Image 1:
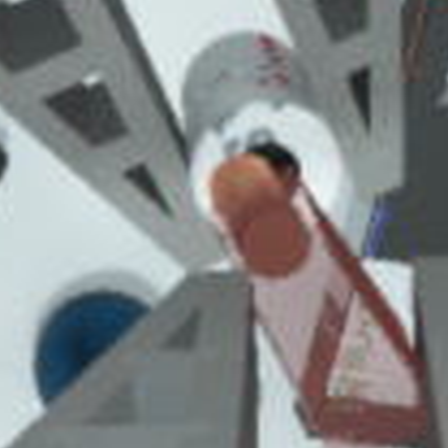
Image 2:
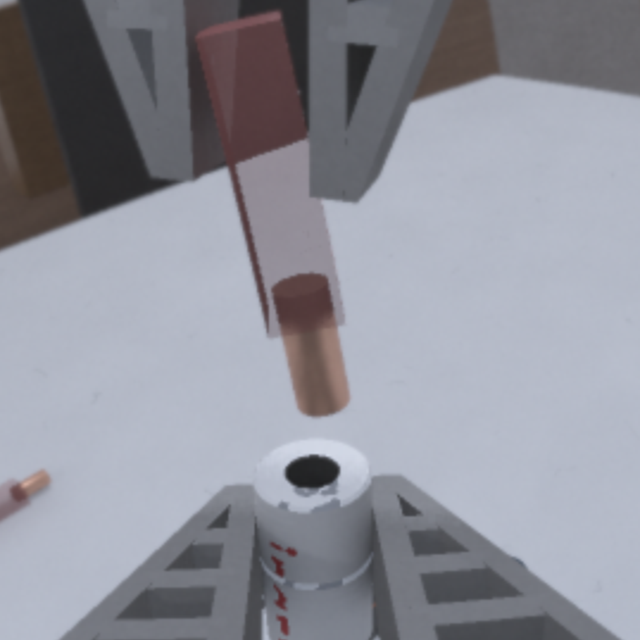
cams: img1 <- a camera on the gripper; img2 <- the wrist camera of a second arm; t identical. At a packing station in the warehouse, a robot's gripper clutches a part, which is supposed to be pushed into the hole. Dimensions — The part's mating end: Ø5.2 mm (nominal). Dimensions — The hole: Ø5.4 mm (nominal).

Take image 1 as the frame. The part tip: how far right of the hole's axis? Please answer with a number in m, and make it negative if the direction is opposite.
-0.0022
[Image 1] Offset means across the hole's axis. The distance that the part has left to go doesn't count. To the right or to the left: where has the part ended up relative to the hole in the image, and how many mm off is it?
To the left, 2.2 mm
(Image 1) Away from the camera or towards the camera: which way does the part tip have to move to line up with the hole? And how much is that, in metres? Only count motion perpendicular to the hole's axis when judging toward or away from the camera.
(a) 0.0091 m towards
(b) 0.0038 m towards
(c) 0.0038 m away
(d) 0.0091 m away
c
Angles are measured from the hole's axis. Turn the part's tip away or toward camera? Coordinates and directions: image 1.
away
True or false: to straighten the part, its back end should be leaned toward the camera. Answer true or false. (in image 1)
true
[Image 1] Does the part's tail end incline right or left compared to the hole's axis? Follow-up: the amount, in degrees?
right, 8 deg
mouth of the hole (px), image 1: [266, 175]
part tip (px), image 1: [240, 184]
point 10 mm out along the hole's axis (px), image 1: [277, 218]
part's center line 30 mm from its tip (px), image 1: [343, 355]
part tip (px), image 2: [324, 403]
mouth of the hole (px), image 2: [312, 471]
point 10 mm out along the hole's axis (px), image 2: [306, 390]
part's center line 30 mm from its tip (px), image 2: [255, 90]
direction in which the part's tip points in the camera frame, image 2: [0.25, 0.89, 0.39]
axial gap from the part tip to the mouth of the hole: 0.0109 m
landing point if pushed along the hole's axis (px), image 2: [328, 494]
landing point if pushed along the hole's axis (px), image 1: [230, 140]
